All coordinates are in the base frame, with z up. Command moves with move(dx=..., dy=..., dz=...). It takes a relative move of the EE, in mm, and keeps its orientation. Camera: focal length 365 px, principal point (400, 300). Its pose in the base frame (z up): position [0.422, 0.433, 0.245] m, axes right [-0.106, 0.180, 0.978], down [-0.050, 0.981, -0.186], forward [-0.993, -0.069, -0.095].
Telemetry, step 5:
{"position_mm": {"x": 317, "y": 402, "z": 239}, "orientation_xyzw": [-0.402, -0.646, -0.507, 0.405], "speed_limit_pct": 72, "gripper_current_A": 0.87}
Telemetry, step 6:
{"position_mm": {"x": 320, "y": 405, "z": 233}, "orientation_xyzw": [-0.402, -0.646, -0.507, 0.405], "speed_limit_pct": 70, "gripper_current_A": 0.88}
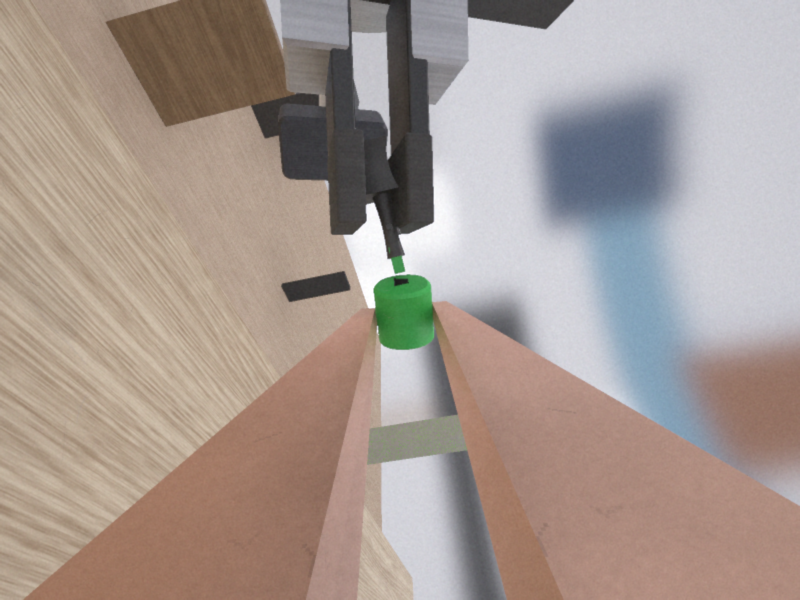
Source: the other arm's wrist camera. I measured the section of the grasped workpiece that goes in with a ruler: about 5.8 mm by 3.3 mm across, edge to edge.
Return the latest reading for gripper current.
0.88 A

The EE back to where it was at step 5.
move(dx=-3, dy=-3, dz=6)

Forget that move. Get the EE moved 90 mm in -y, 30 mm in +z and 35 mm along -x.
move(dx=-35, dy=-90, dz=30)
